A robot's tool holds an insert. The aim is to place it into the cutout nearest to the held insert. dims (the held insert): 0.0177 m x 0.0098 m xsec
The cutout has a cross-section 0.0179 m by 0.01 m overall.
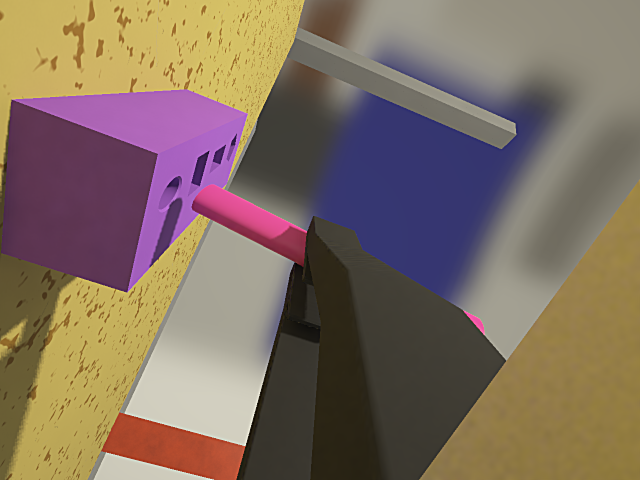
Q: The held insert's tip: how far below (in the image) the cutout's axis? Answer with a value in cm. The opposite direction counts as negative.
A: -0.3
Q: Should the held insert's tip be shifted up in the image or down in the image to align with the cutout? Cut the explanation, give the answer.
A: down
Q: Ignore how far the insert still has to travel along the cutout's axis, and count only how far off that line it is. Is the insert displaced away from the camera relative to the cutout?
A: Yes
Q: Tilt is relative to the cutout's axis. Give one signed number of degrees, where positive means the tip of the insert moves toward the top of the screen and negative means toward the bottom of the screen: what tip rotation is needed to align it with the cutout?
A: -7
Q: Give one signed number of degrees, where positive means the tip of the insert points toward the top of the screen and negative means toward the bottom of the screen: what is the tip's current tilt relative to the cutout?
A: 7
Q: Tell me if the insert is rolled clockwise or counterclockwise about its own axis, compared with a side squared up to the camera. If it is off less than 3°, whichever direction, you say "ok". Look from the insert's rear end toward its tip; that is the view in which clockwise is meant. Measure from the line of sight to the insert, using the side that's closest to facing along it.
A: counterclockwise
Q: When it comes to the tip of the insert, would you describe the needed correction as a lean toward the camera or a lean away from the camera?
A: Toward
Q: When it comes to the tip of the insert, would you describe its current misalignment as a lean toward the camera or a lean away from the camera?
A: Away
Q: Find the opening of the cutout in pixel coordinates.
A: (171, 193)
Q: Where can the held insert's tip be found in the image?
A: (204, 197)
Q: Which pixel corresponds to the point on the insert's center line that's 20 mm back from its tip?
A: (256, 223)
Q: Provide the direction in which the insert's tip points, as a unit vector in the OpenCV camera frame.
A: [-0.89, -0.45, 0.02]
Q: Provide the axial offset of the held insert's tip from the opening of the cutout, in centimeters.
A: 0.9
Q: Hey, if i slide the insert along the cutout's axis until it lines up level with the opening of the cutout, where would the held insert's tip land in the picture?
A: (180, 188)
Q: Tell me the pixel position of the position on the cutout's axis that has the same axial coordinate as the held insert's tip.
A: (197, 203)
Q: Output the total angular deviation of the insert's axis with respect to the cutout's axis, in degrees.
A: 11
